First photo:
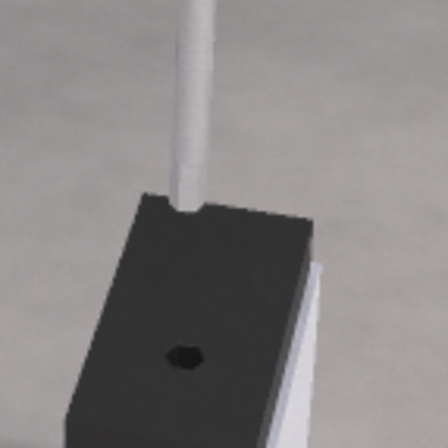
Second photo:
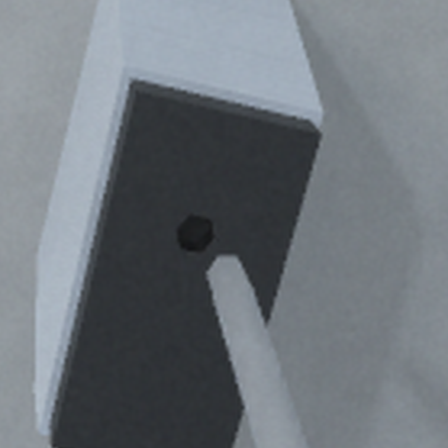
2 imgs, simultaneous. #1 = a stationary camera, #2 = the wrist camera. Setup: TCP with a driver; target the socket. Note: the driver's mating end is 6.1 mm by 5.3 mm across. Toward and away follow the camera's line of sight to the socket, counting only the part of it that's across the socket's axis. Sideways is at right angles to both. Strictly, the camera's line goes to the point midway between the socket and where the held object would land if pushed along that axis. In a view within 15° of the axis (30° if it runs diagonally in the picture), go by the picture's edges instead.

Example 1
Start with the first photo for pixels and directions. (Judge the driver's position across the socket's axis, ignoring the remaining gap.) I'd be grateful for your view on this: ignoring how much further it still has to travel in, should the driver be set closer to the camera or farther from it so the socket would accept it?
farther
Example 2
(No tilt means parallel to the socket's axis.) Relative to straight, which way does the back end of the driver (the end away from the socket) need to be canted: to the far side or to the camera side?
Camera side
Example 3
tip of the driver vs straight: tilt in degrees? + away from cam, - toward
-3°
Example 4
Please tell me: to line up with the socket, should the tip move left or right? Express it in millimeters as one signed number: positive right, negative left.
0.6
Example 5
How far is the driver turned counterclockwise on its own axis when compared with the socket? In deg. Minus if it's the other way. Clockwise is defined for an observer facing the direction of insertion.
12
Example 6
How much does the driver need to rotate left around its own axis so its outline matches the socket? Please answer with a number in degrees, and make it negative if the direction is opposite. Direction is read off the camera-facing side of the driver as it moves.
12
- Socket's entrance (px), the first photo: (184, 356)
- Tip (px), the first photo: (186, 204)
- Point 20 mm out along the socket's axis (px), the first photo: (188, 265)
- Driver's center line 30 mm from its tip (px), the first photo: (194, 50)
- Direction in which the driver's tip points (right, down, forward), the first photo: [0.01, 0.89, 0.45]
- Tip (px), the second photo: (226, 272)
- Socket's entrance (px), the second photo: (195, 235)
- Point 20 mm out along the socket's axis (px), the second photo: (208, 266)
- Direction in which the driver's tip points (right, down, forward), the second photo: [-0.06, -0.50, 0.86]
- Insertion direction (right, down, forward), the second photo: [-0.07, -0.46, 0.88]
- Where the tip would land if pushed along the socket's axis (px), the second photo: (201, 214)
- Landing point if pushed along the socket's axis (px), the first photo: (180, 369)
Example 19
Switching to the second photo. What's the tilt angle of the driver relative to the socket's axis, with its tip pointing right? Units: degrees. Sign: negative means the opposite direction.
2
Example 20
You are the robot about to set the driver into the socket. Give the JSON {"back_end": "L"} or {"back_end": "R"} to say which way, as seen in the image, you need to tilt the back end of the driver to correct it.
{"back_end": "R"}
